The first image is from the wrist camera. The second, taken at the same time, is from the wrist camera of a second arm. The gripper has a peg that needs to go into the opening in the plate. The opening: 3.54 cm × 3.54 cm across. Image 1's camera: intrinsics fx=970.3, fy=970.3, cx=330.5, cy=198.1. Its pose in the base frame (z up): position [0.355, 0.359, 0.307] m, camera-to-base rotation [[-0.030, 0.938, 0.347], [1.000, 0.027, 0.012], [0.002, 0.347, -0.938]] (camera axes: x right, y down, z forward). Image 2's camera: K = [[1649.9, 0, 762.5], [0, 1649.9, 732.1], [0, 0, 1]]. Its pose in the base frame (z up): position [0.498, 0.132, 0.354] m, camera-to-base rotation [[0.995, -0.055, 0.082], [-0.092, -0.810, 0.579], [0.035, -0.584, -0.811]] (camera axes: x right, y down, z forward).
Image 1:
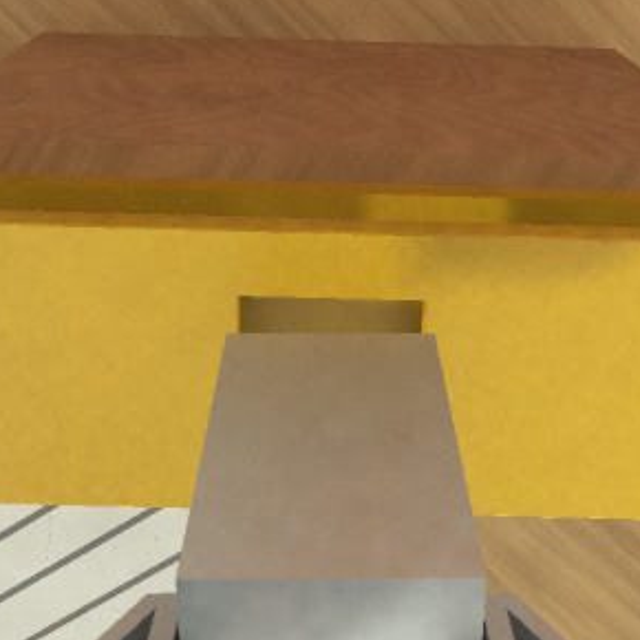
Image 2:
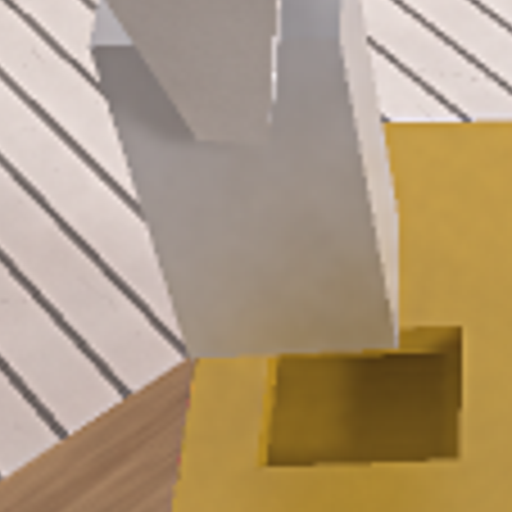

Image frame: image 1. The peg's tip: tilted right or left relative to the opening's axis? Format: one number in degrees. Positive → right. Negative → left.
0

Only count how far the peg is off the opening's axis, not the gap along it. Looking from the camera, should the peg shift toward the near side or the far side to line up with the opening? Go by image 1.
Far side

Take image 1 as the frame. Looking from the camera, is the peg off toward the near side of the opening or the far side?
Near side

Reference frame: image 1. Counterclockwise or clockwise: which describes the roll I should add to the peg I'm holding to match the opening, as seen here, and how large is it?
Clockwise, 2°.
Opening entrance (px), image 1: [329, 381]
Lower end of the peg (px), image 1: [330, 422]
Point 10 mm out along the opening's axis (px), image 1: [329, 409]
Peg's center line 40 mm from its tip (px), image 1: [330, 598]
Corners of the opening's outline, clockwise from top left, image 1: [237, 295], [427, 300], [416, 461], [238, 456]
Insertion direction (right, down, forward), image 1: [0.00, -0.35, 0.94]
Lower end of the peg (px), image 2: [298, 287]
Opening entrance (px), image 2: [362, 394]
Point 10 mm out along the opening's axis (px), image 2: [353, 351]
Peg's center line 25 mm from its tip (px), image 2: [267, 159]
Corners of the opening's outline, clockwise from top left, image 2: [271, 332], [462, 325], [460, 459], [255, 468]
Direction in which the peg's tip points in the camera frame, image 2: [-0.04, 0.58, 0.81]
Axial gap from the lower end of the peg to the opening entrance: 24.6 mm
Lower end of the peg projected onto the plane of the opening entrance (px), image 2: [324, 395]
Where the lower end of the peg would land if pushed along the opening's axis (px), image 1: [330, 349]

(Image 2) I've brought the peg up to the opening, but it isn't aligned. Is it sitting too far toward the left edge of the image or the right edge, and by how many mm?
The left edge, 6.7 mm

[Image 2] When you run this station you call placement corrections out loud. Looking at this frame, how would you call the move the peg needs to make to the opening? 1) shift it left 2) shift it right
2
